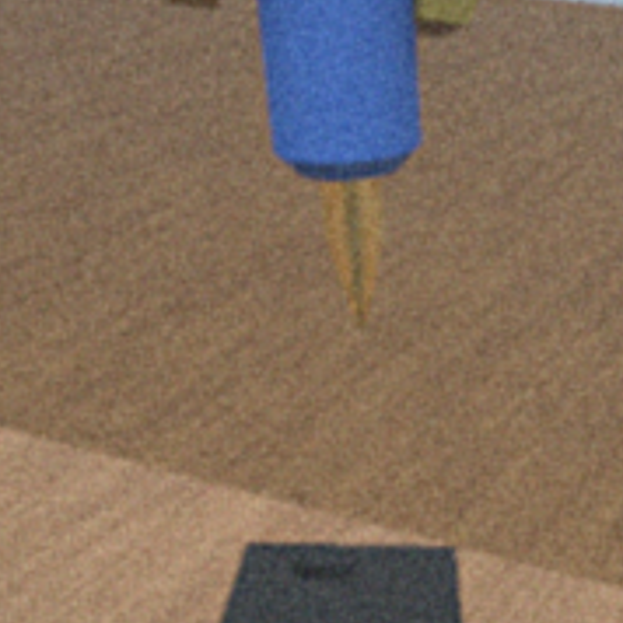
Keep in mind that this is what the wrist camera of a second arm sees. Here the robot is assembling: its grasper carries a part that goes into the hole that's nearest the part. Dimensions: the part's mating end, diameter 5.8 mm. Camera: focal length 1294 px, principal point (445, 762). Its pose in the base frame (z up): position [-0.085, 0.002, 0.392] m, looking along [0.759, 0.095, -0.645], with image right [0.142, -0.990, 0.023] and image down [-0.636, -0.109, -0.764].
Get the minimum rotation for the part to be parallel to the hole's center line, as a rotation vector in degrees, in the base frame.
[3, 8, -1]
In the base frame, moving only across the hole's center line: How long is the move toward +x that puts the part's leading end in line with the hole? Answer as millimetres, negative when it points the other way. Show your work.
Move to the right ≈ -4.1 mm, along [0.21, -0.98, -0.02]
Move away from the viewer ≈ -1.7 mm, along [0.96, 0.21, -0.19]
x: -4.1 × 0.21 + -1.7 × 0.96 = -2.5 mm
Answer: -2.5
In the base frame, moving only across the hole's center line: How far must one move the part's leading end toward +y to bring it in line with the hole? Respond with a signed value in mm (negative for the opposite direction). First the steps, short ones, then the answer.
Move to the right ≈ -4.1 mm, along [0.21, -0.98, -0.02]
Move away from the viewer ≈ -1.7 mm, along [0.96, 0.21, -0.19]
y: -4.1 × -0.98 + -1.7 × 0.21 = 3.7 mm
Answer: 3.7
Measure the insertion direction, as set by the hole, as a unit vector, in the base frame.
[-0.19, -0.02, -0.98]
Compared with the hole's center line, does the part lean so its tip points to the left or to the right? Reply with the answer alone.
Right
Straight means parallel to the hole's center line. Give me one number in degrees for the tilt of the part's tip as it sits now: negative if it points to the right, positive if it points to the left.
-5°
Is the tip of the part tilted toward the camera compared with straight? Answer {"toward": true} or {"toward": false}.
{"toward": false}
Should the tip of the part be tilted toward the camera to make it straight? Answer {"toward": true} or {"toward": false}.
{"toward": true}
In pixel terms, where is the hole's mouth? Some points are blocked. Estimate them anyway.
(324, 567)
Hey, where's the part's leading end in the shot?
(361, 325)
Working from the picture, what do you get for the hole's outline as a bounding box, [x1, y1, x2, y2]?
[295, 557, 353, 578]
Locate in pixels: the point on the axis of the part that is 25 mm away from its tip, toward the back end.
(339, 43)
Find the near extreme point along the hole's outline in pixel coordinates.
(324, 578)
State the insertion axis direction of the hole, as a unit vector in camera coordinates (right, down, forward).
[-0.03, 0.88, 0.48]
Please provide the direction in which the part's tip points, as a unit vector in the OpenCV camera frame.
[0.04, 0.80, 0.60]
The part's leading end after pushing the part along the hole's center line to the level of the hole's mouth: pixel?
(362, 562)
